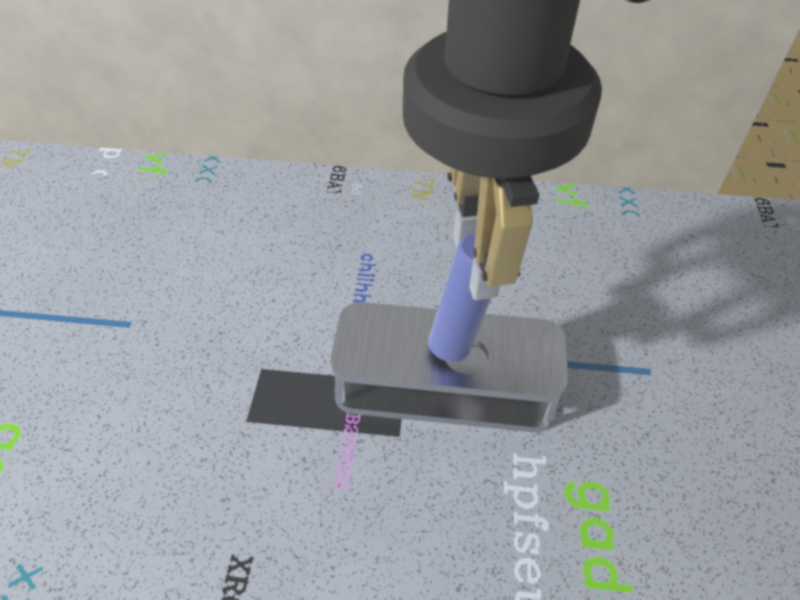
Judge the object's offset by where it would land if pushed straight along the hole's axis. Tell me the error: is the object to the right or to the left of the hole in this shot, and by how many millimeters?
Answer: To the left, 10.8 millimeters
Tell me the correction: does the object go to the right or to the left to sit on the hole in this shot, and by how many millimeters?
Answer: To the right, 10.8 millimeters
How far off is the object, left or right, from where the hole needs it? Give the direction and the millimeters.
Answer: 10.8 mm left
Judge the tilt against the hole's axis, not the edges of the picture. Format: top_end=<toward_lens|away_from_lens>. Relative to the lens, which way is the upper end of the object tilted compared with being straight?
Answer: top_end=away_from_lens
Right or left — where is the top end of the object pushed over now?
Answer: It is pushed over to the right.
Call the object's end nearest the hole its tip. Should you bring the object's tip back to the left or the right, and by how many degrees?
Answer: The right, 8.3°
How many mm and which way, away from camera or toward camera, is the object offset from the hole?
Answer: 1.9 mm away from the camera.
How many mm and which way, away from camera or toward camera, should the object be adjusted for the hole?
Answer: 1.9 mm toward the camera.
